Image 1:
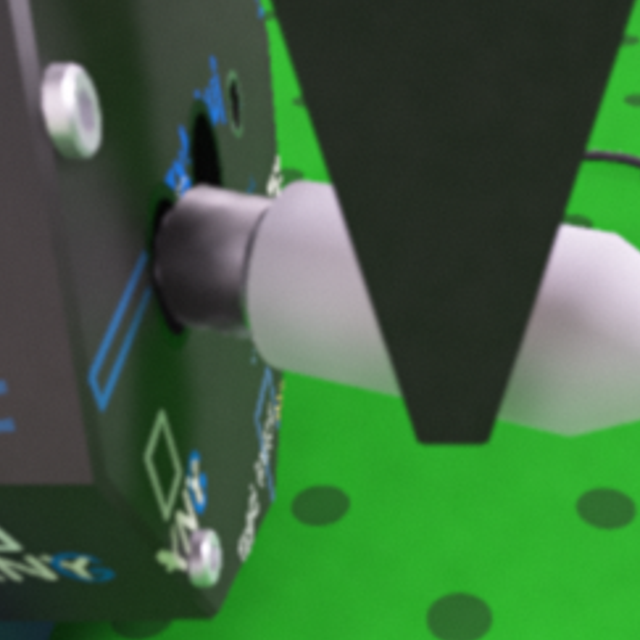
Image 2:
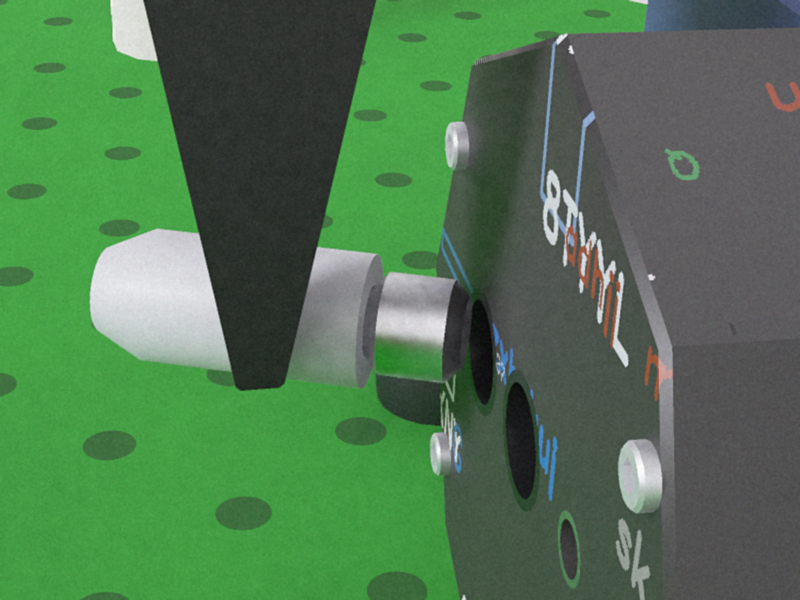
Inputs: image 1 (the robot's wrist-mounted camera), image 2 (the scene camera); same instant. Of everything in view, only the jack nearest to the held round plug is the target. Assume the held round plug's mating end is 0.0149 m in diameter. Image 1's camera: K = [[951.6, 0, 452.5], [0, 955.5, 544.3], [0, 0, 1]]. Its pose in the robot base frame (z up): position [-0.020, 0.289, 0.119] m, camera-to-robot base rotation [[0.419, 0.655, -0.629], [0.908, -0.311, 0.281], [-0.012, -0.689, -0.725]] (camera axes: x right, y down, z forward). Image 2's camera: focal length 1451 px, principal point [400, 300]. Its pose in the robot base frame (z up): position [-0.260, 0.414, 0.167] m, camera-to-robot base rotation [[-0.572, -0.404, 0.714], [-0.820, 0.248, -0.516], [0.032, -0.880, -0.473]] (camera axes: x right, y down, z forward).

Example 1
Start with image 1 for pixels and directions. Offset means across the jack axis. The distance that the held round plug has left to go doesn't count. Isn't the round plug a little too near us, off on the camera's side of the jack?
Yes

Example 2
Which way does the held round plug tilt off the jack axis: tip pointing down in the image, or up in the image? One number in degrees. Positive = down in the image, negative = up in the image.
-10

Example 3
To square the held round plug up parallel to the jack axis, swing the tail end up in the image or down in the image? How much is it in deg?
Up, 10°

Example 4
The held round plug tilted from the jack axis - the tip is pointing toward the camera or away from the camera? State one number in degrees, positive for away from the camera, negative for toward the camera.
18

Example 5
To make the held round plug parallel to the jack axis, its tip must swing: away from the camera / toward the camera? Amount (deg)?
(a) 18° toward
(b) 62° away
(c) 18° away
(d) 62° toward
a
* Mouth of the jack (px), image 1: [171, 267]
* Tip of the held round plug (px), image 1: [182, 254]
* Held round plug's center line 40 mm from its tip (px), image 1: [527, 324]
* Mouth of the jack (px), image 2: [481, 352]
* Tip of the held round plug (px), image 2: [466, 333]
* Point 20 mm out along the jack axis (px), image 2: [342, 360]
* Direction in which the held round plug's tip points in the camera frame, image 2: [0.98, 0.12, -0.15]
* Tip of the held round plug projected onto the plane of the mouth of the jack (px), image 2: [479, 332]
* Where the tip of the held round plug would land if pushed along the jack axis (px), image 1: [164, 254]
